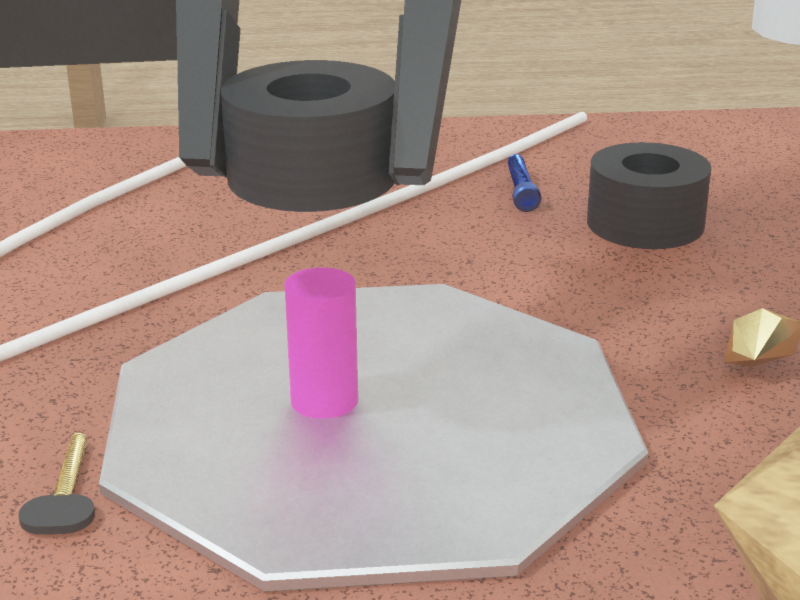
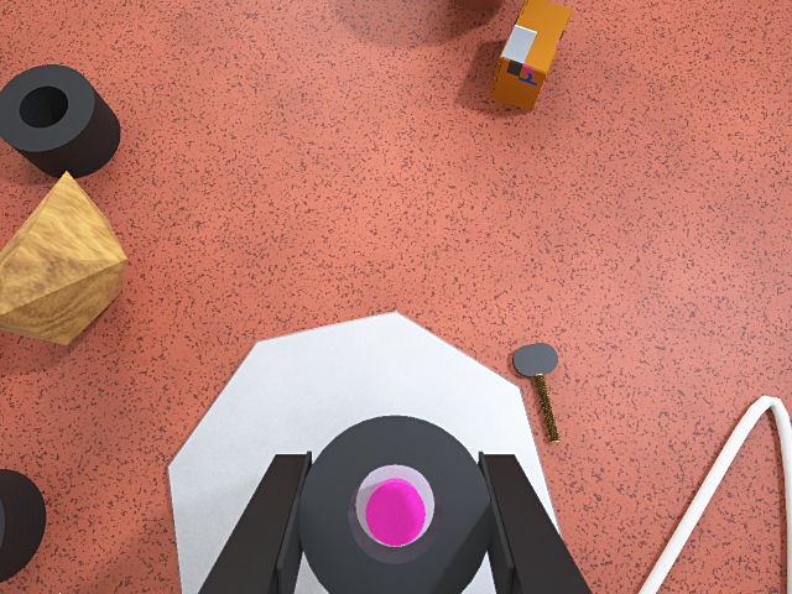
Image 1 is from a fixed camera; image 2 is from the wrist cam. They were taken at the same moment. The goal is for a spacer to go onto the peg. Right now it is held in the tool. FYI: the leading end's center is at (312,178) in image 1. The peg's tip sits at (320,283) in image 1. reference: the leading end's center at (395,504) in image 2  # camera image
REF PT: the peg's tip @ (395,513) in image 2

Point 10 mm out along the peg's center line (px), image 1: (318,244)
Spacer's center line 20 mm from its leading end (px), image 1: (308,91)
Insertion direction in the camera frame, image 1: [0.01, 0.88, 0.47]
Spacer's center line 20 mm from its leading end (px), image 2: (395,512)
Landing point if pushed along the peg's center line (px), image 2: (395,495)
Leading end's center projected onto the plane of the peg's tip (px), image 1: (316,292)
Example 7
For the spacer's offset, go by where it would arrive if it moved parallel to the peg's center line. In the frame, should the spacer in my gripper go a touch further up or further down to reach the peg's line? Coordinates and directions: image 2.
down
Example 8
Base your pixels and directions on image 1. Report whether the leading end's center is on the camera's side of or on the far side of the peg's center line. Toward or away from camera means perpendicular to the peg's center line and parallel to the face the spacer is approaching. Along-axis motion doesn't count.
Camera's side
